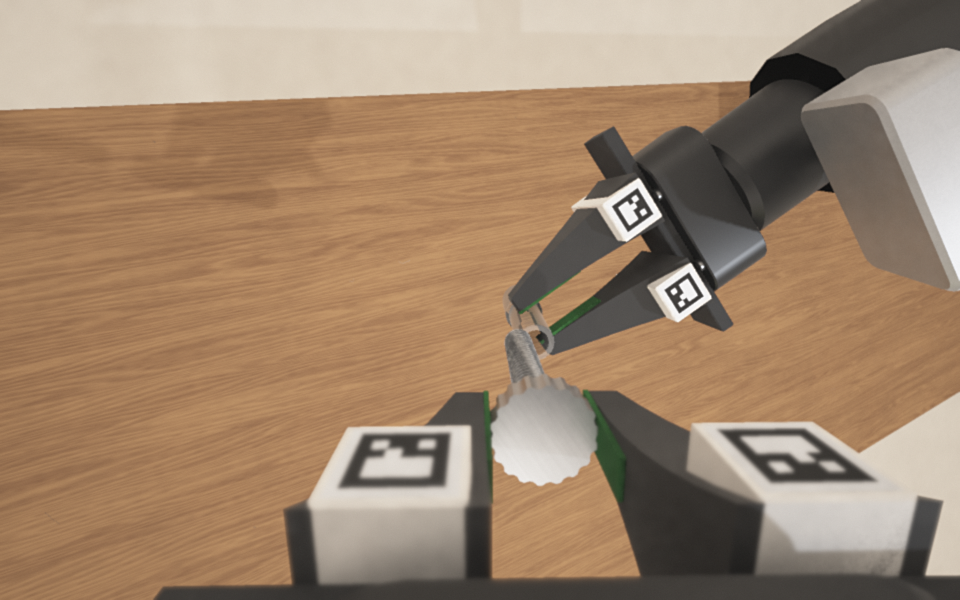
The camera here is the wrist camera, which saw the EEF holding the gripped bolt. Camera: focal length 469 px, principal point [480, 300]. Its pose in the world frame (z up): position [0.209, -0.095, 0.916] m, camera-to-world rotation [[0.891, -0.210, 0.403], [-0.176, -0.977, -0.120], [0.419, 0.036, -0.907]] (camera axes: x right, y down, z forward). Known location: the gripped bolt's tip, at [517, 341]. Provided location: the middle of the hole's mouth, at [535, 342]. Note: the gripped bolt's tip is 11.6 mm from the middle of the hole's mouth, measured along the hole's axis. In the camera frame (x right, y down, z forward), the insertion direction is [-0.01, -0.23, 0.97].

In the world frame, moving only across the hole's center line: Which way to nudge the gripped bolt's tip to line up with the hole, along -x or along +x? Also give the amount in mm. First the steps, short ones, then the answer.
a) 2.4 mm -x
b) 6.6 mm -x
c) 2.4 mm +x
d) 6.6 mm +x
Move right ≈ 6.0 mm, along [0.88, 0.15, 0.44]
Move farther from the camera ≈ 6.7 mm, along [0.19, -0.98, -0.03]
x: 6.0 × 0.88 + 6.7 × 0.19 = 6.6 mm
=> d
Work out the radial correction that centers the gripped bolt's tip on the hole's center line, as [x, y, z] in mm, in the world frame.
[6.6, -5.6, 2.5]
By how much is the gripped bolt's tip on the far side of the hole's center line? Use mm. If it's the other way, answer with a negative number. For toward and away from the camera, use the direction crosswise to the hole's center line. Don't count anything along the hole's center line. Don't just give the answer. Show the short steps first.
Leading end at [517, 341], hole at [535, 342]
Gap along the axis ≈ 11.6 mm
Pushed straight in, it lands at [515, 332]
Its miss has a component of 16.8 px closer to the camera
Scale that way ≈ 2.5 px/mm
Offset = 16.8 / 2.5 = 6.7 mm
=> -6.7
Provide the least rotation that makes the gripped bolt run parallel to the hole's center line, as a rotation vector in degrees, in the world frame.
[0, 0, 0]
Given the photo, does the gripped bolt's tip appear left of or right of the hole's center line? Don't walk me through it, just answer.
Left
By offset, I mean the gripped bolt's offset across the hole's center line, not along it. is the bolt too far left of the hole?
yes
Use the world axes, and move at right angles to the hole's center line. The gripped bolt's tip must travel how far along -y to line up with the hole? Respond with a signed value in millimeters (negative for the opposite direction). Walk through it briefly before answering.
Move right ≈ 6.0 mm, along [0.88, 0.15, 0.44]
Move farther from the camera ≈ 6.7 mm, along [0.19, -0.98, -0.03]
y: 6.0 × 0.15 + 6.7 × -0.98 = -5.7 mm
=> 5.7
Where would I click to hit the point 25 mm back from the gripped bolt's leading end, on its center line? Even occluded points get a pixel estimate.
[524, 367]
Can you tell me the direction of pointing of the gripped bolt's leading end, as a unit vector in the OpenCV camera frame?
[-0.01, -0.23, 0.97]
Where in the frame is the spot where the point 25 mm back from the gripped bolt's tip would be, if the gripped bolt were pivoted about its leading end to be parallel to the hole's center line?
[524, 367]
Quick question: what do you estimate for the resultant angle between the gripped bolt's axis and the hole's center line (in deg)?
0
